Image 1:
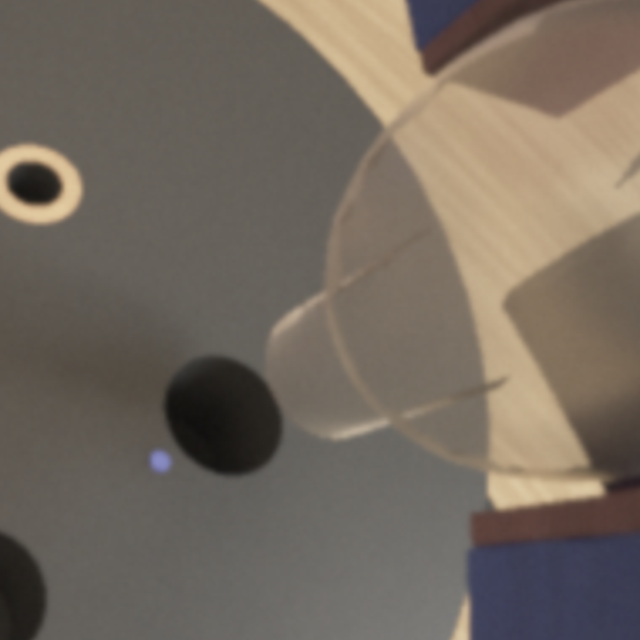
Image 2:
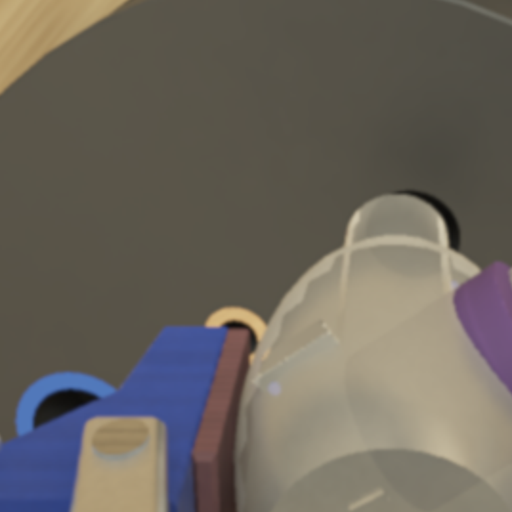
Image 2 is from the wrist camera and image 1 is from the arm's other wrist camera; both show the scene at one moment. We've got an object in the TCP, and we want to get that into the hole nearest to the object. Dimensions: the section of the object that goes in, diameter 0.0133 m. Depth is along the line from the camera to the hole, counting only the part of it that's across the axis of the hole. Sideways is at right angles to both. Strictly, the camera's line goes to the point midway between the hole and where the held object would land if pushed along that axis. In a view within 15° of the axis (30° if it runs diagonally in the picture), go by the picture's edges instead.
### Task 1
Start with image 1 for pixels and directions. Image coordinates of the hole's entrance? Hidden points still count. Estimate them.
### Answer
(224, 414)
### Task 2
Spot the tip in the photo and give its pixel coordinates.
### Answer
(323, 373)
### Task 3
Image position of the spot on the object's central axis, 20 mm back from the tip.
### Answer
(442, 317)
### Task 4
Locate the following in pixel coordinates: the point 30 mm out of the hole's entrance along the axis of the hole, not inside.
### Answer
(368, 288)
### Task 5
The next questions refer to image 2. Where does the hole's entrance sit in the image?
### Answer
(413, 234)
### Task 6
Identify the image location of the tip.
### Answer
(396, 238)
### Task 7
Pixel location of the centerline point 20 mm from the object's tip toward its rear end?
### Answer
(395, 323)
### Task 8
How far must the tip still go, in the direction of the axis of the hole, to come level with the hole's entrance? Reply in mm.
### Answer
12.1 mm
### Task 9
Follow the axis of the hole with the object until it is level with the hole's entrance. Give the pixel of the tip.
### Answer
(410, 198)
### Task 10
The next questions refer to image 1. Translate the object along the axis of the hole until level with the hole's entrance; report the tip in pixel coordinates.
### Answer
(271, 414)
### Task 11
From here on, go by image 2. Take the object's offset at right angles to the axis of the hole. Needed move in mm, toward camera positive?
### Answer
-5.2 mm
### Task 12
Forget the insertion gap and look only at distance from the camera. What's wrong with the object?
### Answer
Too close to the camera.
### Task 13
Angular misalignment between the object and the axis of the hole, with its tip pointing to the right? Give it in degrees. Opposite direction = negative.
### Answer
-8
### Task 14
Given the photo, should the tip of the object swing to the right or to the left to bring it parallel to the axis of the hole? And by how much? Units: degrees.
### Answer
8 degrees right
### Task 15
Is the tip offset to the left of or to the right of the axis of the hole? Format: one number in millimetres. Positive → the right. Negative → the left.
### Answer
-2.0
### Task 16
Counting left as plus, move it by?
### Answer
-2.0 mm
